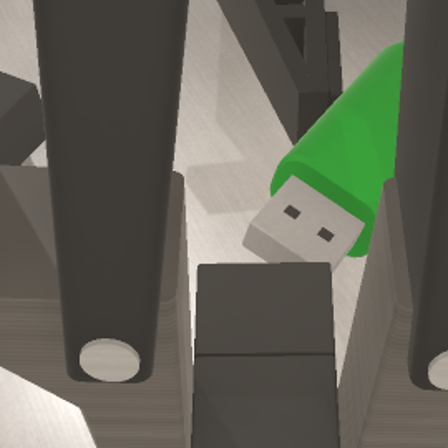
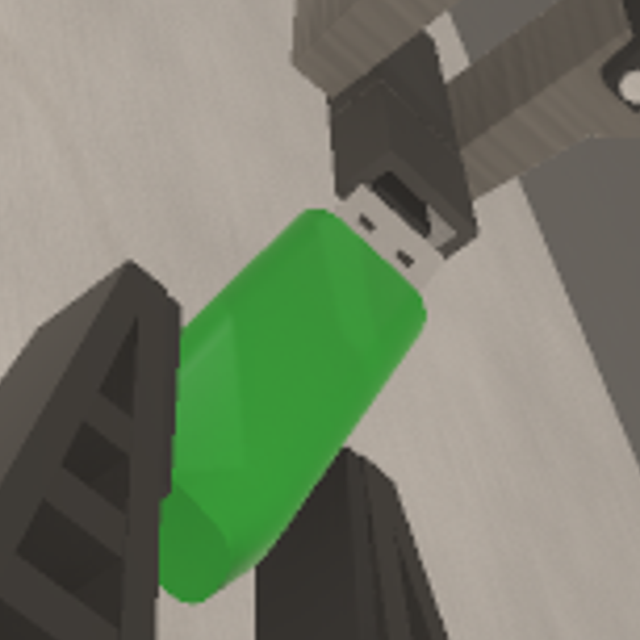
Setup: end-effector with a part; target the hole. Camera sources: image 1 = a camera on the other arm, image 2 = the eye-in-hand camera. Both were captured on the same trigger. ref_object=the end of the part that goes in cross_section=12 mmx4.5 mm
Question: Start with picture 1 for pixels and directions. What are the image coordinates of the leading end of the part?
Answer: (283, 259)
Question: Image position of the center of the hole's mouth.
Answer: (264, 286)
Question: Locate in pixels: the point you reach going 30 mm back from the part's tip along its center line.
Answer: (375, 145)
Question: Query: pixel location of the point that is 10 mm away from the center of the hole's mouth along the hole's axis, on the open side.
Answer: (263, 225)
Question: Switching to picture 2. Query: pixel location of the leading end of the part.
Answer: (393, 232)
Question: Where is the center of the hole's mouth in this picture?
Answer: (407, 213)
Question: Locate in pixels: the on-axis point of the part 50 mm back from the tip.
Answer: (168, 497)
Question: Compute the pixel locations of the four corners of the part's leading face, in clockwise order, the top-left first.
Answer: (362, 181), (446, 257), (424, 284), (342, 209)
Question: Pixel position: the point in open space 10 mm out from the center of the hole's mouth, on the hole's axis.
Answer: (418, 276)
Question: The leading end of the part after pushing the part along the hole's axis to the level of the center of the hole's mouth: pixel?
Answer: (388, 203)
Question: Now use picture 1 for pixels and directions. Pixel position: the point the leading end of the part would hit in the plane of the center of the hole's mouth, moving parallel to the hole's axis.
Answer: (284, 289)
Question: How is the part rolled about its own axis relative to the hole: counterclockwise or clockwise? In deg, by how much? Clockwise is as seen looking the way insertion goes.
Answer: counterclockwise, 17 degrees
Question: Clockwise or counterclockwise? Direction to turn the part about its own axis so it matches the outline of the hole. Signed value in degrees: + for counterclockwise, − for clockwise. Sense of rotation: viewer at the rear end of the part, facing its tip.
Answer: -17
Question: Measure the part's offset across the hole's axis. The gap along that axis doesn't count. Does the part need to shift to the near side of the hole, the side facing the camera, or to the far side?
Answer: near
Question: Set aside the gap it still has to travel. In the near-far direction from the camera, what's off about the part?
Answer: It's too far from the camera.
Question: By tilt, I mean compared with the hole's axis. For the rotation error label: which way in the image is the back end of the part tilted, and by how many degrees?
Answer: Right, 28°
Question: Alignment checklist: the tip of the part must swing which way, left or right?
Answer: right
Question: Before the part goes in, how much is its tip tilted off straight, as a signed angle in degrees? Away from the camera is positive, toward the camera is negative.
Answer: -12°
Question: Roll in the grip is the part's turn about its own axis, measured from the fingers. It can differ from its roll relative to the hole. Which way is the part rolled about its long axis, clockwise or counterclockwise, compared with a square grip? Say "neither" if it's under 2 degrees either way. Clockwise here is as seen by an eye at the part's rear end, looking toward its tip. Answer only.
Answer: counterclockwise
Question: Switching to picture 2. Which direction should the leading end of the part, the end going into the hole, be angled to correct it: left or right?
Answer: left
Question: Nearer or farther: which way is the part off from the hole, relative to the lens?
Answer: Nearer
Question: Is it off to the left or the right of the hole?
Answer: left
